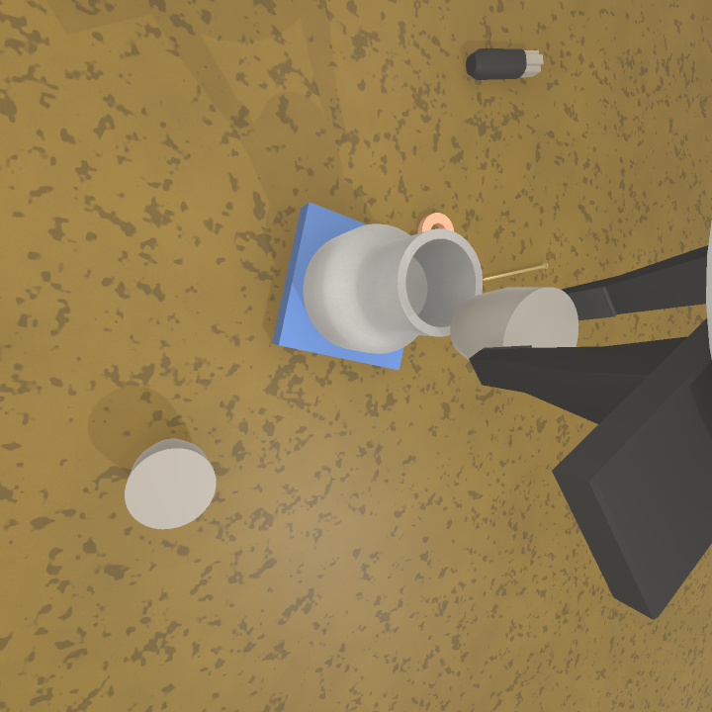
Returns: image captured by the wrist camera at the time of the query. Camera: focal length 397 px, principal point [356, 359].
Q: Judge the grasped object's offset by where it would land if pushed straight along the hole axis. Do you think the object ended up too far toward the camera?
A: No

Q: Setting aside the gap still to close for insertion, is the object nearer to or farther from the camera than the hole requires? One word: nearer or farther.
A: farther

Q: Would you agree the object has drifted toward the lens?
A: No

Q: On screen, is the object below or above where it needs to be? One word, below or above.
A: below

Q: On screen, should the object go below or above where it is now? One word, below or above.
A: above

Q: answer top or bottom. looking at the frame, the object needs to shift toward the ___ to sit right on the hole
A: top

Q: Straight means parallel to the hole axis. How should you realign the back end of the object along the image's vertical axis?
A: Tilt it up

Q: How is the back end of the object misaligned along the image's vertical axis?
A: Tilted down
